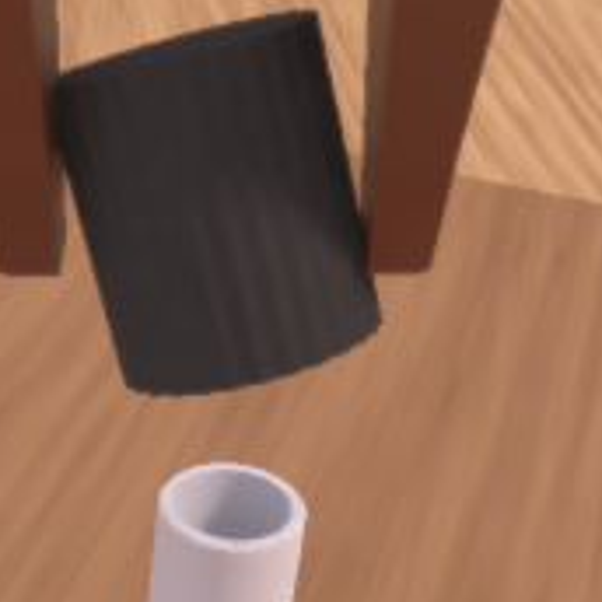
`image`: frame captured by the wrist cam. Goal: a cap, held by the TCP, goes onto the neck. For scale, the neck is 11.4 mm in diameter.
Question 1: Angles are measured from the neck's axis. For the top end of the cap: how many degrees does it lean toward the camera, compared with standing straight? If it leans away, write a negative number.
-14°

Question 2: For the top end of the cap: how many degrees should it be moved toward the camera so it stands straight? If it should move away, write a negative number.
+14°

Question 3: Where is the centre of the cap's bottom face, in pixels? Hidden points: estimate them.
(251, 348)

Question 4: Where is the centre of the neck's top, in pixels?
(232, 504)

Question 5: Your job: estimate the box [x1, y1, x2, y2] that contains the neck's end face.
[158, 462, 305, 548]

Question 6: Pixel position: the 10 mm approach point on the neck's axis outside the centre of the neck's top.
(246, 392)

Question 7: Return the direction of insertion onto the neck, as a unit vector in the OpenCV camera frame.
[-0.08, 0.78, 0.62]

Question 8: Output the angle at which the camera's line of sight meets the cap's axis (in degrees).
75 degrees

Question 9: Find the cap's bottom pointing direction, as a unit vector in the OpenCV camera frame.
[0.25, 0.89, 0.38]

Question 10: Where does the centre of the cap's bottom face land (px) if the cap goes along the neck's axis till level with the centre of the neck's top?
(232, 503)
